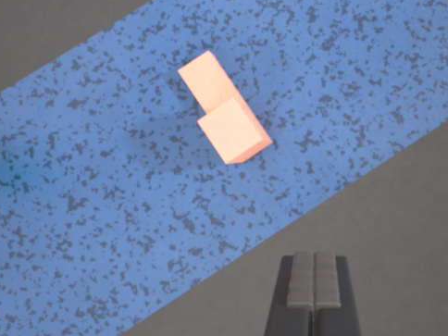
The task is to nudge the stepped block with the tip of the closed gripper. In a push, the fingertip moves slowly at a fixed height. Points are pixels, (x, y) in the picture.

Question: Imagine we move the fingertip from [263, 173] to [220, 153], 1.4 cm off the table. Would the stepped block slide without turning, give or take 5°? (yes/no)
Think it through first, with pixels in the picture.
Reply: In the picture, it goes mostly left.
The center of mass is at [231, 120].
The push's line passes below the center of mass.
Pushing left, below the center of mass, turns it clockwise.
Answer: no
